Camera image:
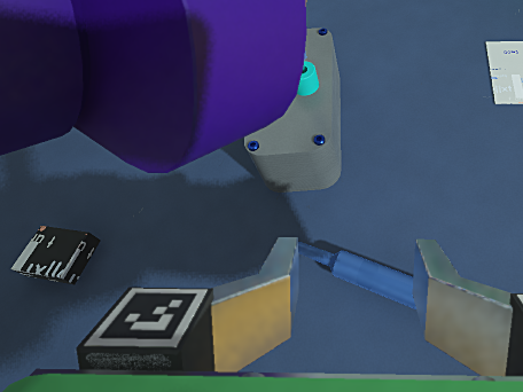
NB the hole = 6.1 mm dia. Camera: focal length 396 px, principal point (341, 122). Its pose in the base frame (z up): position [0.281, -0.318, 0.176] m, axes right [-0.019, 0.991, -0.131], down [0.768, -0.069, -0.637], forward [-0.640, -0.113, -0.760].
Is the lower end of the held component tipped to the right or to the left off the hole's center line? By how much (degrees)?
Hard to tell from this view: somewhere between 8° left and 23° right. I'd look again from closer, or from another side.
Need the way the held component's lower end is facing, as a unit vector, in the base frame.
[0.00, 0.00, -1.00]
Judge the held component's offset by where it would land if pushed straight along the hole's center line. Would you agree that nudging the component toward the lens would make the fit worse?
Yes
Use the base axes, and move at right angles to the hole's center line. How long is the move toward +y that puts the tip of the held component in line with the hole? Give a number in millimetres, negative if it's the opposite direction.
-2.1
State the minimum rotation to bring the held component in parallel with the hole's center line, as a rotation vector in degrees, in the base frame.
[0, 0, 0]
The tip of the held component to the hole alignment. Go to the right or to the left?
left
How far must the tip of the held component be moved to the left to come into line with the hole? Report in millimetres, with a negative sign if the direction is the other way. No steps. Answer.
1.8
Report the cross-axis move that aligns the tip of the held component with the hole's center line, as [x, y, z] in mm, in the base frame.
[-0.9, -2.1, 0.0]
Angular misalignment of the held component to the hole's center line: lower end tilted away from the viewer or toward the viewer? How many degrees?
Can't tell exactly from this view: somewhere between 18° toward and 13° away. A closer look or another angle would help.
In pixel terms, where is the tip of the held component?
(302, 57)
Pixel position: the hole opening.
(301, 69)
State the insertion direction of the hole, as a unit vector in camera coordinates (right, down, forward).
[0.13, 0.64, 0.76]
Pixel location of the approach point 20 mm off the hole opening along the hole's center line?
(292, 37)
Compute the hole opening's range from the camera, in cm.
20.0 cm
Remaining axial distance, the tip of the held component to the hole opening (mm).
8.5 mm
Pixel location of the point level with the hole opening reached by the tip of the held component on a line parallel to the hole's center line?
(305, 70)
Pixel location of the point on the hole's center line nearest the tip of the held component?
(297, 56)
